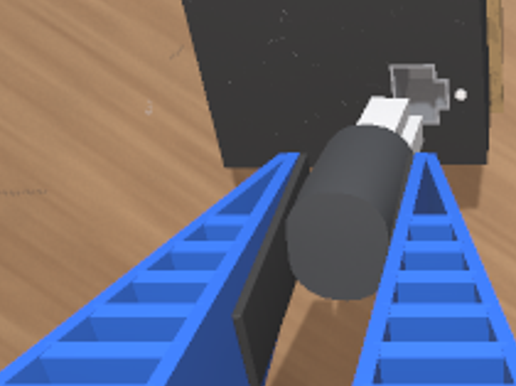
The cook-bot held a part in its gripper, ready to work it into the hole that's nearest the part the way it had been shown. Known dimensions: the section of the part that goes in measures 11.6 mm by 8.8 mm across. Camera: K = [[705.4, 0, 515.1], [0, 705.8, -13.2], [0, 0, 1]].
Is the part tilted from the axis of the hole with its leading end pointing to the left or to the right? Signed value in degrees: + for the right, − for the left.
5
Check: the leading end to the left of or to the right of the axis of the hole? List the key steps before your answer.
Leading end at [392, 127], hole at [415, 94]
Gap along the axis ≈ 9.7 mm
Pushed straight in, it lands at [400, 95]
Its miss has a component of 14.3 px to the left
Scale that way ≈ 5.3 px/mm
Offset = 14.3 / 5.3 = 2.7 mm
=> Left
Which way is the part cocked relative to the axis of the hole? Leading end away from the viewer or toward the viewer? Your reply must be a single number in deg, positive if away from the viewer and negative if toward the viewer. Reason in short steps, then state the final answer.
If it were straight, the part would be seen about 38° from end-on
It's seen about 31° from end-on
Its back end leans 38 - 31 = 7° toward the viewer, so its leading end points away from the viewer
=> 7
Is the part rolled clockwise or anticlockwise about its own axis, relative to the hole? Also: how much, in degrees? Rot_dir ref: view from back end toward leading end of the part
1° clockwise
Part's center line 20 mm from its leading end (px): [363, 191]
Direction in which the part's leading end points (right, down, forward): [0.05, -0.29, 0.95]
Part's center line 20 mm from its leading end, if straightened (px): [371, 208]
